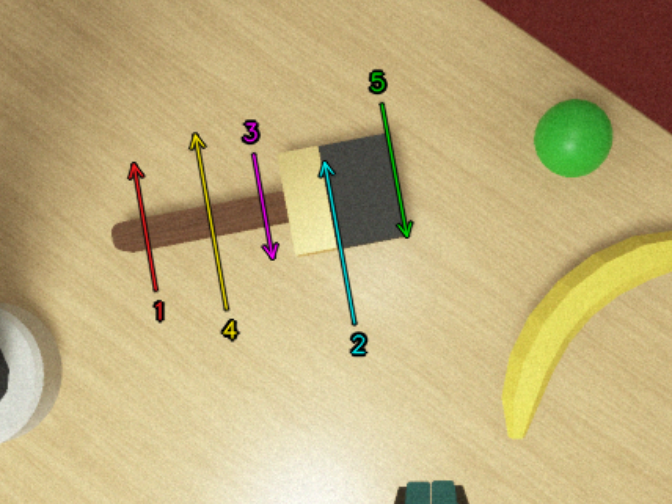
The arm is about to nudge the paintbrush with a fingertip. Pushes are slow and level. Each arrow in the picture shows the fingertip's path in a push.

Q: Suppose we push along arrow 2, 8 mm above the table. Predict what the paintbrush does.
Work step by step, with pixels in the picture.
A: The push goes from [354, 323] to [324, 162].
In the picture, it goes mostly up.
The center of mass is at [295, 205].
The push's line passes right of the center of mass.
Pushing up, right of the center of mass, turns it counterclockwise.
Answer: It slides, and turns counterclockwise by about 30° (seen from above).
